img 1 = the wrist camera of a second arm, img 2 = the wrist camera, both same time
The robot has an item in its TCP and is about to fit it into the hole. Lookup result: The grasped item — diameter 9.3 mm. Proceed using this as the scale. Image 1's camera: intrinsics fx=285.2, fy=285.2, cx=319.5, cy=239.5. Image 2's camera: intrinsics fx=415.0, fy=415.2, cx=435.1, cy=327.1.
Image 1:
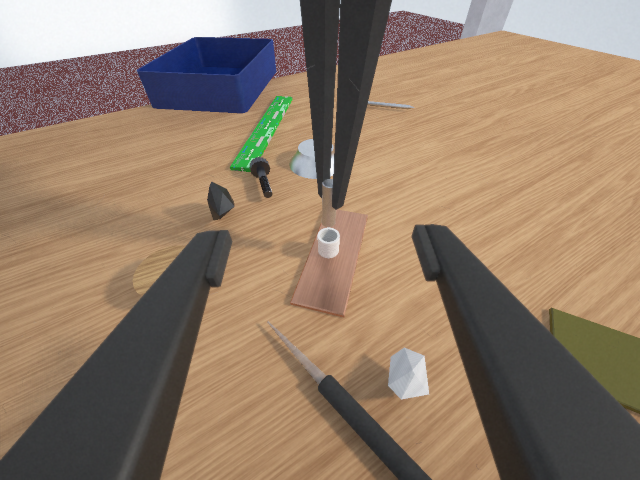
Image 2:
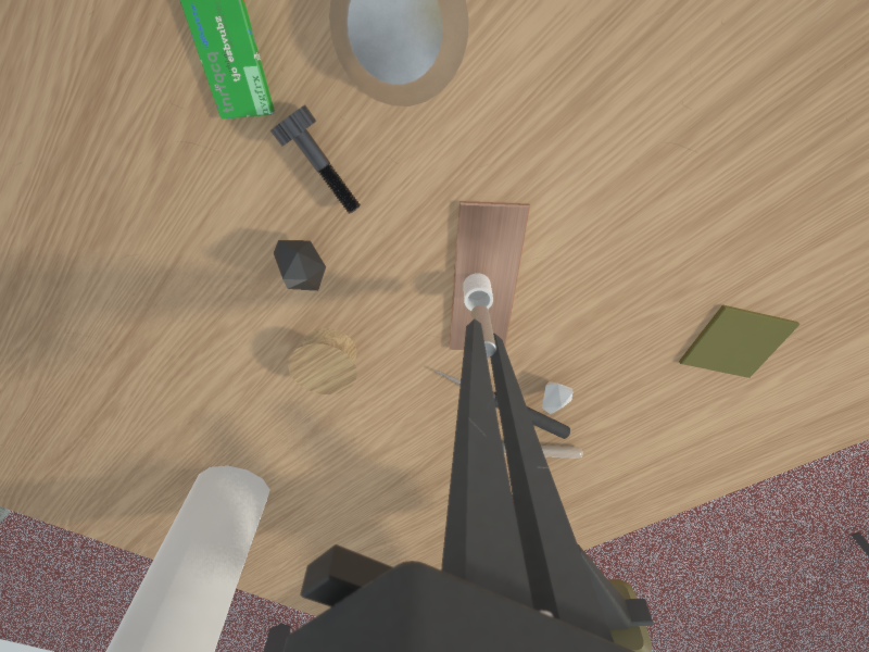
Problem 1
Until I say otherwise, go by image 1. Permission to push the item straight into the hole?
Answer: Yes. It's lined up and straight, so slide it straight in.
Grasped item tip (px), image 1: (328, 223)
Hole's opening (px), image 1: (328, 235)
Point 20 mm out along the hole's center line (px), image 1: (329, 214)
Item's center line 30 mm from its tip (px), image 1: (330, 185)
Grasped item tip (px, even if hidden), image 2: (479, 312)
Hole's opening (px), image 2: (478, 300)
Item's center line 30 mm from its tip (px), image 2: (485, 347)
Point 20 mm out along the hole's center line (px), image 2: (481, 321)
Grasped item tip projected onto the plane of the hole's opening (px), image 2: (478, 300)
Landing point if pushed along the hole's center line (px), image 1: (328, 235)
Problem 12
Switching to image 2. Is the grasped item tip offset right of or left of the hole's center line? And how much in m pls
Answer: Left, 0.0003 m
